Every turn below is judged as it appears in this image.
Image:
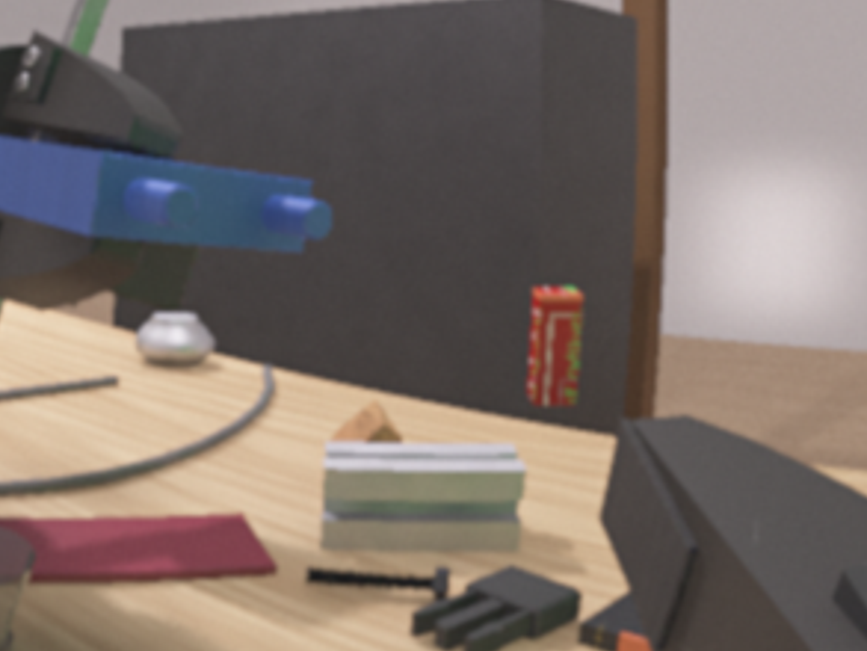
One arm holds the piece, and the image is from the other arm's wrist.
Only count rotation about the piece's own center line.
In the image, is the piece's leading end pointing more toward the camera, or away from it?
toward
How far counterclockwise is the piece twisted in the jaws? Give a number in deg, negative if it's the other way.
12
